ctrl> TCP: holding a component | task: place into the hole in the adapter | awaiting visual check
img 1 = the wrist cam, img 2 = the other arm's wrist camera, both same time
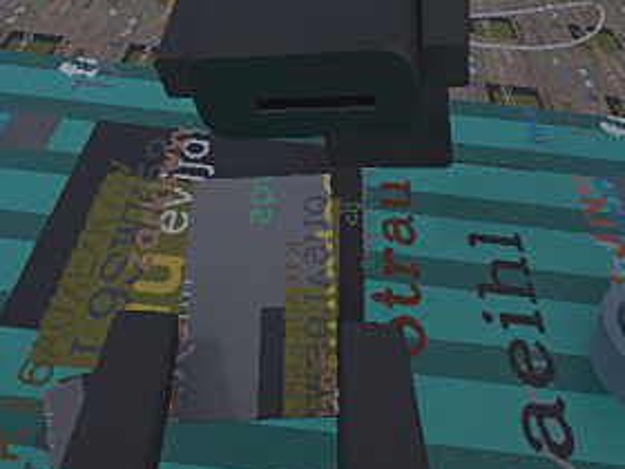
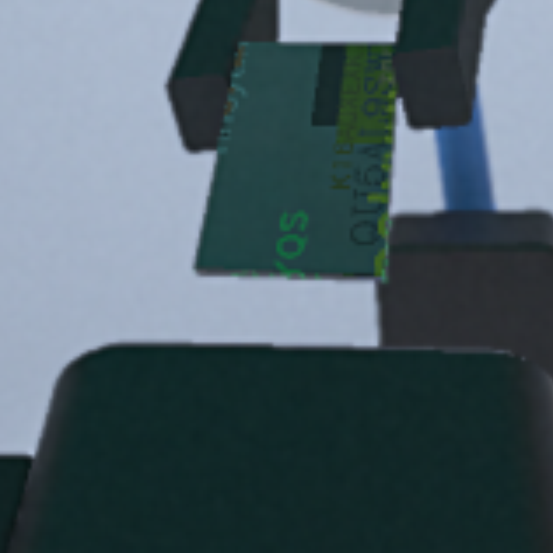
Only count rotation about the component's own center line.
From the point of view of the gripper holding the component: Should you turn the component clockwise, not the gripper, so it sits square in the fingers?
Yes
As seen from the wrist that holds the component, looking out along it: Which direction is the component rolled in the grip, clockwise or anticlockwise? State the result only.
Anticlockwise
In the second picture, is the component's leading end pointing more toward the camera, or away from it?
Toward
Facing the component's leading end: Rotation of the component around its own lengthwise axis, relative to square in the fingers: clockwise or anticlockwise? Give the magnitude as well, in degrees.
7 degrees clockwise
